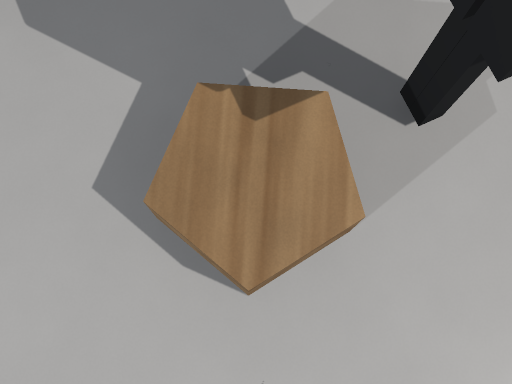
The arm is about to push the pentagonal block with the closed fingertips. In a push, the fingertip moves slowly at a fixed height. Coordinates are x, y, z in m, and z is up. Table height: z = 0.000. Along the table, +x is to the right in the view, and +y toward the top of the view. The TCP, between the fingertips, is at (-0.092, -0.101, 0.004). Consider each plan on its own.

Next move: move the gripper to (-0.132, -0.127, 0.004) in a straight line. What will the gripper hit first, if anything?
The pentagonal block

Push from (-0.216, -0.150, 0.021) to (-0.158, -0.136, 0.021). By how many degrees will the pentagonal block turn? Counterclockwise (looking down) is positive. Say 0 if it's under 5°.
0

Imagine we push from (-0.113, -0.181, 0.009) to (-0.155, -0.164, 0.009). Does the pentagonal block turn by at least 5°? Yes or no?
Yes

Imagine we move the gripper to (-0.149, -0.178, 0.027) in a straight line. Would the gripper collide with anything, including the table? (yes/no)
yes

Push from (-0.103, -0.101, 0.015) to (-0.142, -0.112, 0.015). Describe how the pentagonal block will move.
It slides, and turns counterclockwise by about 15° (seen from above).

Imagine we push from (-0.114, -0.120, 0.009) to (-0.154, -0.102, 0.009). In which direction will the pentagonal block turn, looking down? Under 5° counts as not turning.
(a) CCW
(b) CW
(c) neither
a

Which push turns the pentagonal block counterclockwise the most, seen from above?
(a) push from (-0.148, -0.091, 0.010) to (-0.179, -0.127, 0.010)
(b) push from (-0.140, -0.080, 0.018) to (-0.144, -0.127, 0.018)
(a)

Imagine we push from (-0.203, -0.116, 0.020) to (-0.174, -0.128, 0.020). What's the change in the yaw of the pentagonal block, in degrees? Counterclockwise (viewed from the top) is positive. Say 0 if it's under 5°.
0

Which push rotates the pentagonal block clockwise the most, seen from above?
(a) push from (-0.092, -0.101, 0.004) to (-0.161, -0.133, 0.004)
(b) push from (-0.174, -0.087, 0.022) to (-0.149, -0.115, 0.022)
(b)
